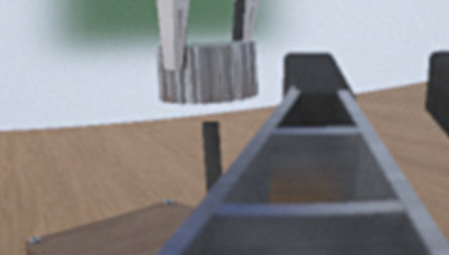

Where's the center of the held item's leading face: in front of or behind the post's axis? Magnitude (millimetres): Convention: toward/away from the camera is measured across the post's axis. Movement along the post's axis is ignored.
Can't tell exactly from this view: somewhere between 16.0 mm in front and 3.0 mm behind. A closer look or another angle would help.

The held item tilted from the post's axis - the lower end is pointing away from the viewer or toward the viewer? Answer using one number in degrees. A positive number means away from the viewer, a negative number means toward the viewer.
0
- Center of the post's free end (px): (210, 122)
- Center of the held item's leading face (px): (208, 97)
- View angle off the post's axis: 80°
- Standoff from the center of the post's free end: 10.8 mm
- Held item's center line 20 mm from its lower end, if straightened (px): (205, 49)
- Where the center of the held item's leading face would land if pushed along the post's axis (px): (210, 122)
